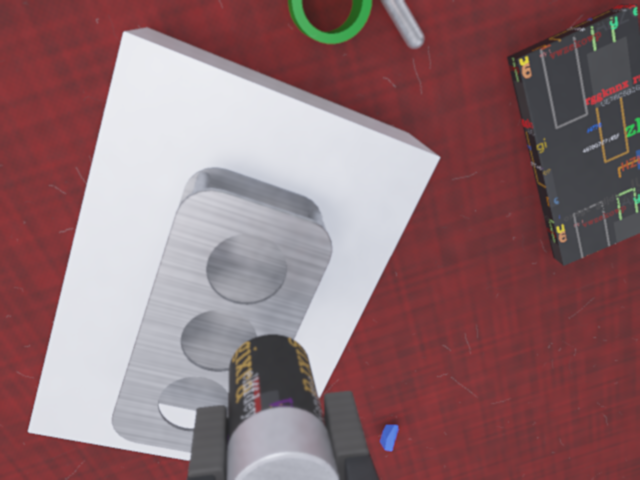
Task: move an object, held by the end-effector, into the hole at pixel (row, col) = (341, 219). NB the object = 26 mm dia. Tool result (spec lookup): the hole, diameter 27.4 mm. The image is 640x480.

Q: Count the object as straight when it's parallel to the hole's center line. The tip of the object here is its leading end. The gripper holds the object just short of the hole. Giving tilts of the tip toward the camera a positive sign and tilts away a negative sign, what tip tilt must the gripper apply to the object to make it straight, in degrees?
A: +4.1°
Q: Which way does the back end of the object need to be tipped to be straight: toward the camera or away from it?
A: The back end needs to be tipped away from the camera.
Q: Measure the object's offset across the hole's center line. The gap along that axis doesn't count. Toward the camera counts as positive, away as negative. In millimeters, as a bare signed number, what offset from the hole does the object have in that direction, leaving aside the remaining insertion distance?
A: 6.5
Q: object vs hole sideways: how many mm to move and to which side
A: 17.0 mm, left
